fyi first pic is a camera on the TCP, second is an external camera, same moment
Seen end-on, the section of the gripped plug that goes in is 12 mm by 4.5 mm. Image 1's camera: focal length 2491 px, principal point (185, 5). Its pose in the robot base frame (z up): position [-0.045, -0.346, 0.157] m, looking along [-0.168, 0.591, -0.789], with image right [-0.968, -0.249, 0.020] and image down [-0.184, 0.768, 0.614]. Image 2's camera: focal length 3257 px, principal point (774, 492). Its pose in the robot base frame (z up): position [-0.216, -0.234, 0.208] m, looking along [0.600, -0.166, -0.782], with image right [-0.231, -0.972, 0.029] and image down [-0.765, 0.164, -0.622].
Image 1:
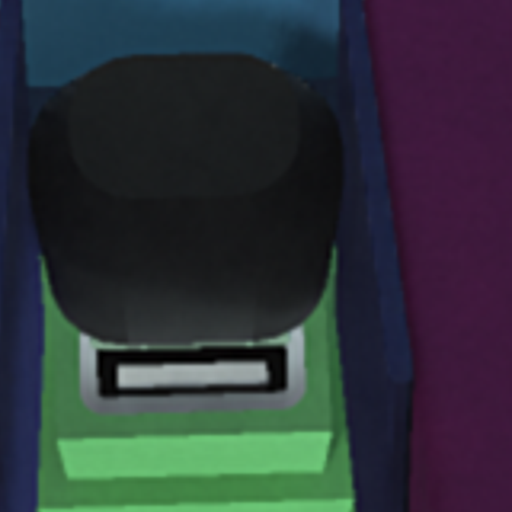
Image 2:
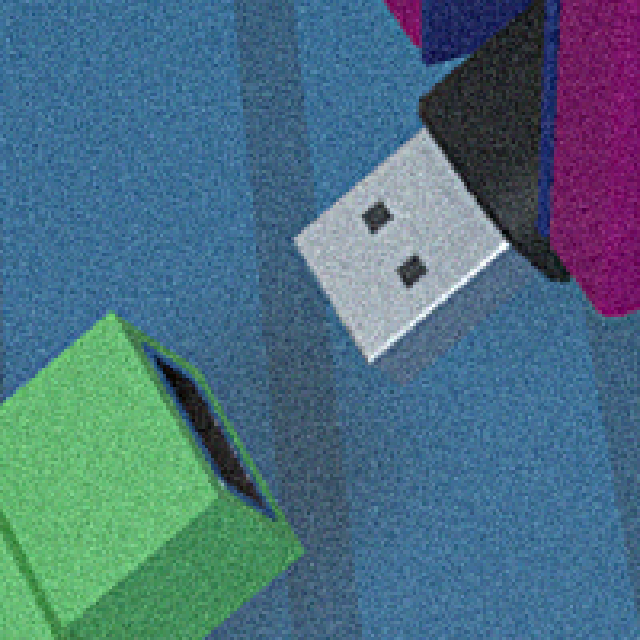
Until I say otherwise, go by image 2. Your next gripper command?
It's lined up and straight, so slide it straight in.

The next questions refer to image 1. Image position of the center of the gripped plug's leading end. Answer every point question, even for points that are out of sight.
(189, 311)

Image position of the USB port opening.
(192, 358)

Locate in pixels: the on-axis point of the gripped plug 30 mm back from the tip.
(185, 155)

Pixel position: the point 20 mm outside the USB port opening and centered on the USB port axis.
(189, 275)

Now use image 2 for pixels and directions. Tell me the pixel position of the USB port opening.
(208, 431)

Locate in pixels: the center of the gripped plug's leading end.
(345, 314)

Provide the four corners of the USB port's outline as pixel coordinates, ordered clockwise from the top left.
(150, 353), (192, 381), (267, 510), (225, 483)

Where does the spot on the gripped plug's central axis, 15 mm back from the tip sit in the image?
(521, 165)

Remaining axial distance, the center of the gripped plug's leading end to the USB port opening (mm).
11.9 mm

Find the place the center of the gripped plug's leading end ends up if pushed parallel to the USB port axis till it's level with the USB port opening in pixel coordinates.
(208, 430)

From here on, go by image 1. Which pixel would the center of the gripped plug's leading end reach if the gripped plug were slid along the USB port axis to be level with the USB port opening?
(191, 357)
